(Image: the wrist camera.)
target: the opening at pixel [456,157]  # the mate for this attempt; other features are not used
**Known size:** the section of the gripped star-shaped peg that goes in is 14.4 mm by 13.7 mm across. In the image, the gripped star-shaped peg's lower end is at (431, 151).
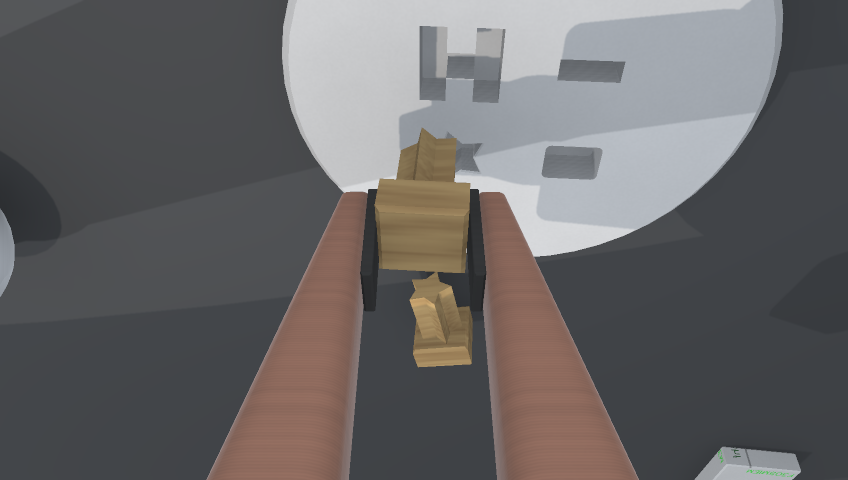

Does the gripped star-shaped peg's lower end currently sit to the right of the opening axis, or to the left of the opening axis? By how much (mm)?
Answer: 6 mm left
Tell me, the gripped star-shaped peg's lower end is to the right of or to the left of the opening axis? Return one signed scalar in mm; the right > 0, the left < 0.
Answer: -6
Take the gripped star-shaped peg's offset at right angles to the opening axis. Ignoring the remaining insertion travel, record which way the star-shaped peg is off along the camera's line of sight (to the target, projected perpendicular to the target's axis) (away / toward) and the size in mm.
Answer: Toward, 7 mm
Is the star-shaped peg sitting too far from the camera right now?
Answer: No
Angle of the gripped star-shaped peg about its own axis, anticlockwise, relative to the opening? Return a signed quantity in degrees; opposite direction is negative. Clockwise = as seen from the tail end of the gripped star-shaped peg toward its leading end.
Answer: 0
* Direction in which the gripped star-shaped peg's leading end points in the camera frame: [0.07, -0.71, 0.70]
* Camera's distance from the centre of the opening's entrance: 16.9 cm
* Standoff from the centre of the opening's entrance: 7 mm
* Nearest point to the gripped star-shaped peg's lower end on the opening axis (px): (455, 175)
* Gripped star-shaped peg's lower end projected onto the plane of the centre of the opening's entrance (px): (433, 133)
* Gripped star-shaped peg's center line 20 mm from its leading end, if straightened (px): (425, 205)
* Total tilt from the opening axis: 0°
